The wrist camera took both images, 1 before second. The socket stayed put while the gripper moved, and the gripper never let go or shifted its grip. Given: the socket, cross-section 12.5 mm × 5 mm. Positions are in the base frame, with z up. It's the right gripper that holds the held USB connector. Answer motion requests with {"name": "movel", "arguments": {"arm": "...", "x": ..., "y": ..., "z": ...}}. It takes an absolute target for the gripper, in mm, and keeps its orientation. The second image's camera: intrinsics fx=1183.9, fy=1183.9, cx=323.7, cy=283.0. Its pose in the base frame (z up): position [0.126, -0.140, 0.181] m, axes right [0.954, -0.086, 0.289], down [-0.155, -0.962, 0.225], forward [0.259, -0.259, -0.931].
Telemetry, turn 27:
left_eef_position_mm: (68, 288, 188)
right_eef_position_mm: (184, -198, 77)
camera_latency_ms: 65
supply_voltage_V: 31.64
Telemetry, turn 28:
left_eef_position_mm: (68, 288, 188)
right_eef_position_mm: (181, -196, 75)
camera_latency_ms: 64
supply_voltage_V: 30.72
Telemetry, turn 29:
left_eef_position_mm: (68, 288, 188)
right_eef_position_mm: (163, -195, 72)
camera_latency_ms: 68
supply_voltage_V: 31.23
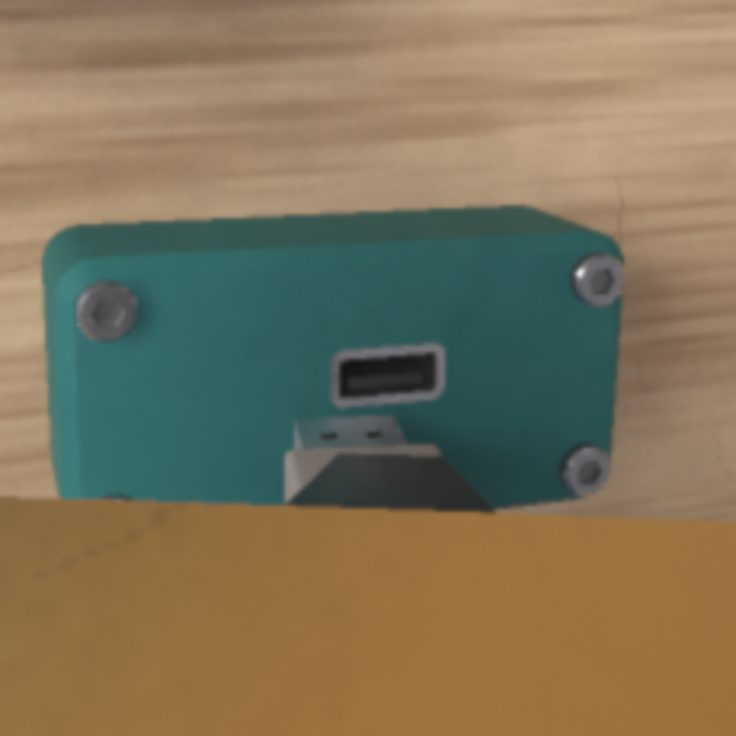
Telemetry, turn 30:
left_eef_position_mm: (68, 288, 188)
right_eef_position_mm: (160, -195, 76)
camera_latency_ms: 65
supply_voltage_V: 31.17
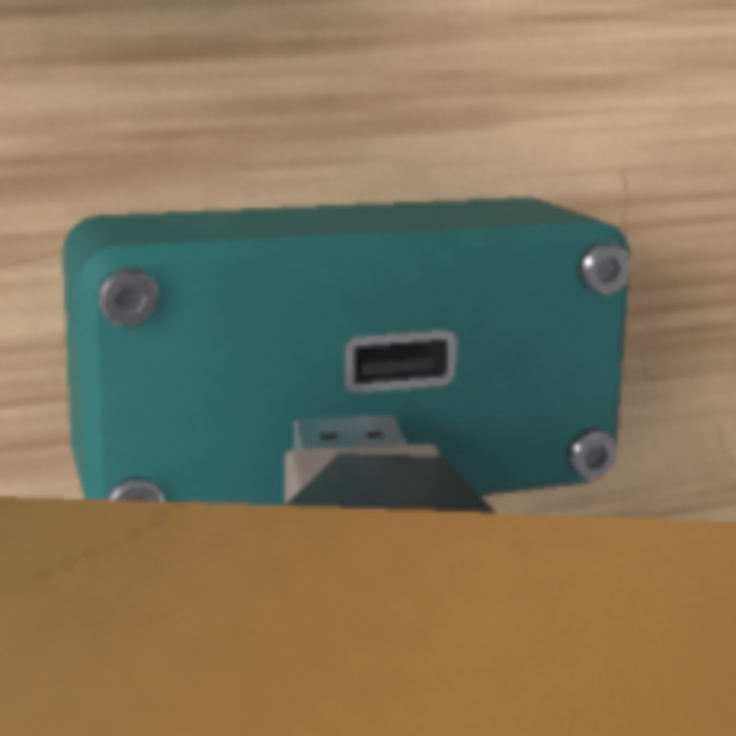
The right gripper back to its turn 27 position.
{"name": "movel", "arguments": {"arm": "right", "x": 184, "y": -198, "z": 77}}
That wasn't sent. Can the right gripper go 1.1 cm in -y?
{"name": "movel", "arguments": {"arm": "right", "x": 160, "y": -206, "z": 76}}
